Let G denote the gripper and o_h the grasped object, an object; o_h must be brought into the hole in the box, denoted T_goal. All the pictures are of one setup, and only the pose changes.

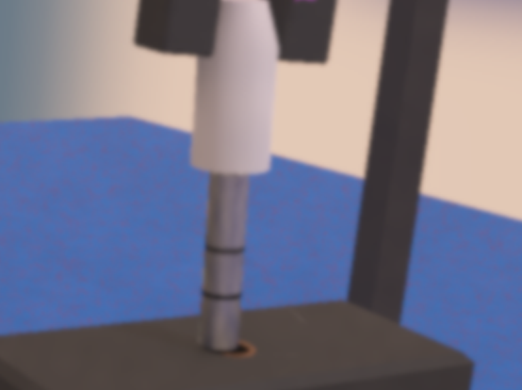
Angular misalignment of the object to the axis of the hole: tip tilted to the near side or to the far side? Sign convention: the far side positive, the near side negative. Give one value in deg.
1.2
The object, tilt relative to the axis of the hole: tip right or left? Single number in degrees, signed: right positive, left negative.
3.1
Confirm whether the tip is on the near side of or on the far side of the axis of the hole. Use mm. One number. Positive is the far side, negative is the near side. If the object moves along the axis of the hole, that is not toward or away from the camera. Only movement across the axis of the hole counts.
-2.2
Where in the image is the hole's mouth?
x=228, y=347
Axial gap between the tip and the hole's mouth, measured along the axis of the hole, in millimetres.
0.3 mm

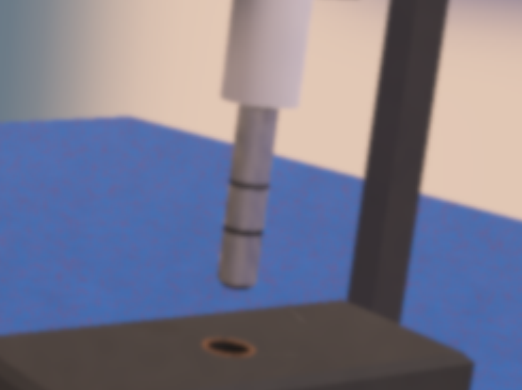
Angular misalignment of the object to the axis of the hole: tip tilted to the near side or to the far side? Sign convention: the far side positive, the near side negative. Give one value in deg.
0.0
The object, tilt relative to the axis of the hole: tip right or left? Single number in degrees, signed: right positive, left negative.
0.0
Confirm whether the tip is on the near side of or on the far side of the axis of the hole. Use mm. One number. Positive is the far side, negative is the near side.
0.0
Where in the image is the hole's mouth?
x=228, y=347
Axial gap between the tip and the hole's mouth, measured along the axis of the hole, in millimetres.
10.4 mm

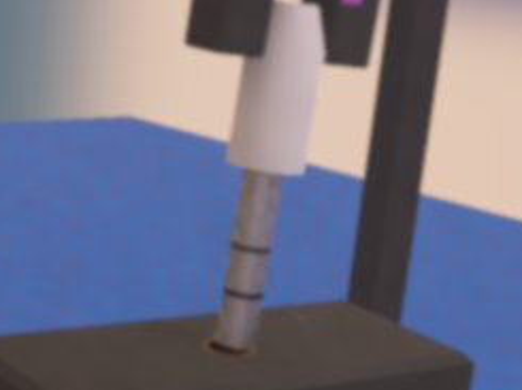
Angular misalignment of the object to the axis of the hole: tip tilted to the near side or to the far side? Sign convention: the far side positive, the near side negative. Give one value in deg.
-2.3
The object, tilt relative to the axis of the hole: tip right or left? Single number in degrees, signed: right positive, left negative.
-2.4
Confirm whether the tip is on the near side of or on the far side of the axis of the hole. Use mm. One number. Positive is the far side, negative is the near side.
-0.9
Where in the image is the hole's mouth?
x=228, y=347
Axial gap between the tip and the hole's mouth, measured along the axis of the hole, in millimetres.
0.3 mm

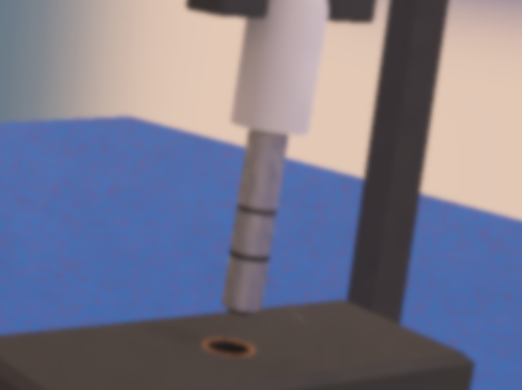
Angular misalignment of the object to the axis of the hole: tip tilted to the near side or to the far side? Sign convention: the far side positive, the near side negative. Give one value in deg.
-1.4
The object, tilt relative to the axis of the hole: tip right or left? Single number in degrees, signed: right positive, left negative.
-1.6
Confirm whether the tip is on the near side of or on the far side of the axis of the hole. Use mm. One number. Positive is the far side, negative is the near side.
-1.5
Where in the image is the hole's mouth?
x=228, y=347
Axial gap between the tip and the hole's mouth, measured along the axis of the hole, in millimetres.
6.7 mm

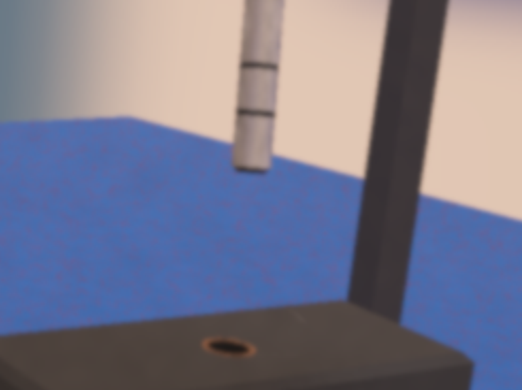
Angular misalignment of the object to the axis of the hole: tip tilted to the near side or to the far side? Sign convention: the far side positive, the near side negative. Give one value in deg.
-11.5
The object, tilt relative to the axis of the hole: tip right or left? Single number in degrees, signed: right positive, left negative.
2.6
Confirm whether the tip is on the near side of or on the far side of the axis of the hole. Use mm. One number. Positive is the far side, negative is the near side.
2.5
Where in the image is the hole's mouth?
x=228, y=347
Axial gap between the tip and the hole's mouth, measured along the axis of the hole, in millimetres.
28.4 mm

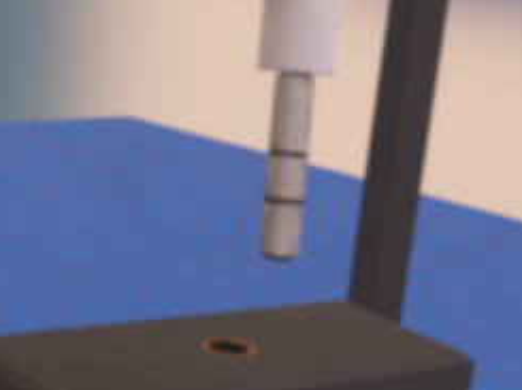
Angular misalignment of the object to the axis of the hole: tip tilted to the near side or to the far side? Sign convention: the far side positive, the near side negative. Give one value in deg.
-8.3
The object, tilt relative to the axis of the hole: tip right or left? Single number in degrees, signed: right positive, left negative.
2.2
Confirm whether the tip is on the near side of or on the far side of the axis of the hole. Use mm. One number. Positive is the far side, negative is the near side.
1.3
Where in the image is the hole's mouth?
x=228, y=347
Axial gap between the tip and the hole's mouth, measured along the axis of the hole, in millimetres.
15.3 mm

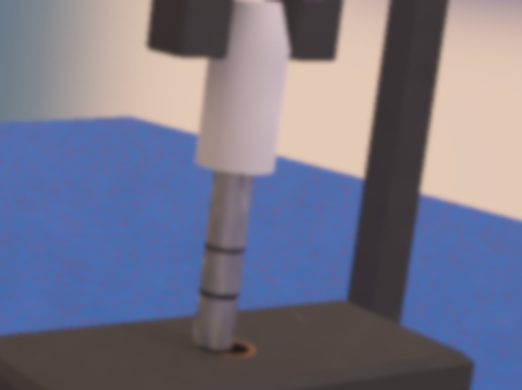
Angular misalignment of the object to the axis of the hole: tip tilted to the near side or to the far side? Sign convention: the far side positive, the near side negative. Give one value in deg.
0.0
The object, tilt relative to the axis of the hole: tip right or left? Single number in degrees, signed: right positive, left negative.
0.0
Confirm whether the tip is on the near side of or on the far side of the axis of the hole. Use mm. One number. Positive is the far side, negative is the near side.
-2.0
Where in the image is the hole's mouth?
x=228, y=347
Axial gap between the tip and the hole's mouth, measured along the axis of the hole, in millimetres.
0.2 mm

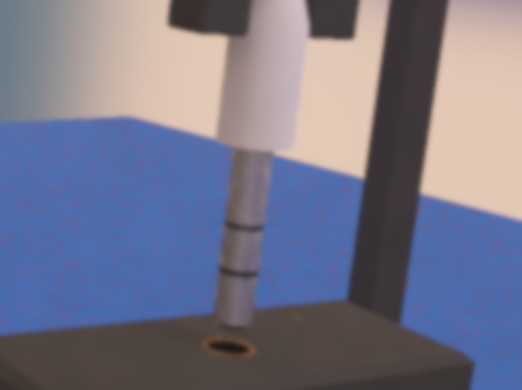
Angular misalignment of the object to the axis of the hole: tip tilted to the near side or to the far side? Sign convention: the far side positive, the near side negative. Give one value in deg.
0.0
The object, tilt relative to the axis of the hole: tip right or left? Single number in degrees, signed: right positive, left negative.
0.0
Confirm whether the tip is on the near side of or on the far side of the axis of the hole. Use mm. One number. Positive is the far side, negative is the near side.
0.0
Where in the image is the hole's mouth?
x=228, y=347
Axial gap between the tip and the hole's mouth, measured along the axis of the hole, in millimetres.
3.7 mm
